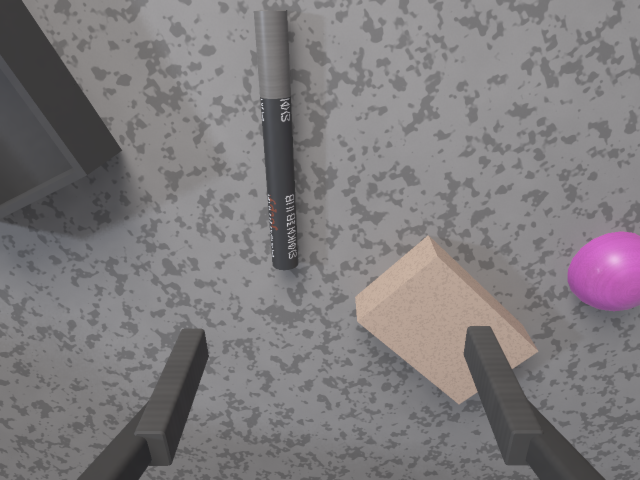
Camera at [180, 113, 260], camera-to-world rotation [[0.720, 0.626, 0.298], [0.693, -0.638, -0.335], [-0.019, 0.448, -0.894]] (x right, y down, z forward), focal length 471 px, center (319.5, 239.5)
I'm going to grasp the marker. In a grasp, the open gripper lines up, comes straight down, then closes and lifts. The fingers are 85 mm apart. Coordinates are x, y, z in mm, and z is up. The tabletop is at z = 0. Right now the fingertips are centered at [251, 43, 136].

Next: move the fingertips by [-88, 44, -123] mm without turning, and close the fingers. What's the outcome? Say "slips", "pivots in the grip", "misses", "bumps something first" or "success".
slips
